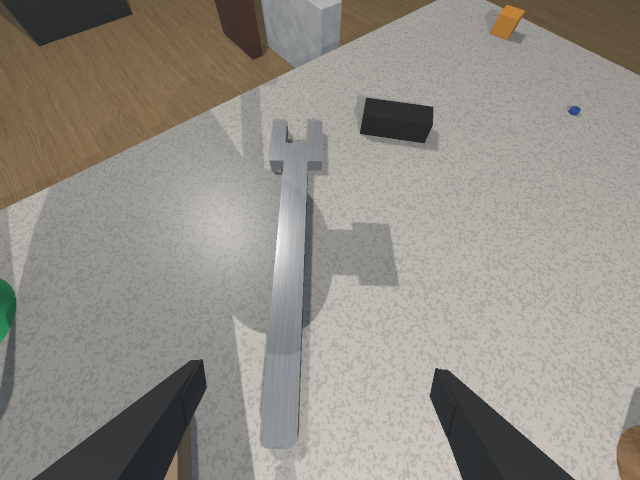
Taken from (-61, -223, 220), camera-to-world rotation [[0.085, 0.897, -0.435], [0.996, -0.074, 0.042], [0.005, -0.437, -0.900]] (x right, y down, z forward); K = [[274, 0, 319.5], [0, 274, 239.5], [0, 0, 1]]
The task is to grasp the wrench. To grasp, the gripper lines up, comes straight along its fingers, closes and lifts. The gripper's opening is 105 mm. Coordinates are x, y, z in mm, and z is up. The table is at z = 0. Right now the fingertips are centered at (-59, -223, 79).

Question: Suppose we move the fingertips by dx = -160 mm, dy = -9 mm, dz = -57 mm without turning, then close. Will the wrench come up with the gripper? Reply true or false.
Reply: false

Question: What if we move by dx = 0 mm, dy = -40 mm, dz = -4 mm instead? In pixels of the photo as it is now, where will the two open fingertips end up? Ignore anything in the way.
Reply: (121, 381) and (345, 390)

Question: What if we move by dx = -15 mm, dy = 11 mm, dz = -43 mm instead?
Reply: (250, 344) and (417, 350)

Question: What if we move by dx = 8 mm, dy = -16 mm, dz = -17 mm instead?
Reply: (183, 392) and (391, 400)

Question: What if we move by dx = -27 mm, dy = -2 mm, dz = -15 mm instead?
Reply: (216, 320) and (405, 327)

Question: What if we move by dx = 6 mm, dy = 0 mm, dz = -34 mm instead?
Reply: (226, 384) and (412, 391)

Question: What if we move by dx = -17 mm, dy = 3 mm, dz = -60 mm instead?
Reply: (244, 345) and (397, 351)

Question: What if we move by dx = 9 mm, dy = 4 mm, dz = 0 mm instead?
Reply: (212, 393) and (445, 402)
